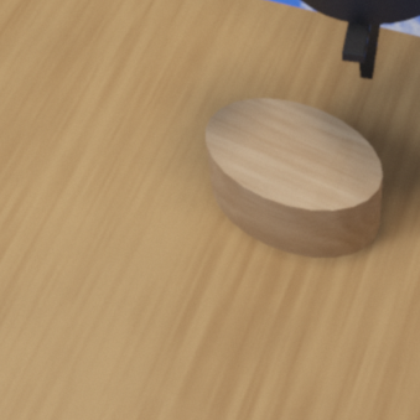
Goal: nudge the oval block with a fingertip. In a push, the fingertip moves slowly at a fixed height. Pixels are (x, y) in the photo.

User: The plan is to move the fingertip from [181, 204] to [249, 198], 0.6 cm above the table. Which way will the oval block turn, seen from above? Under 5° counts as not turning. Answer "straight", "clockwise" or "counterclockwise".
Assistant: straight
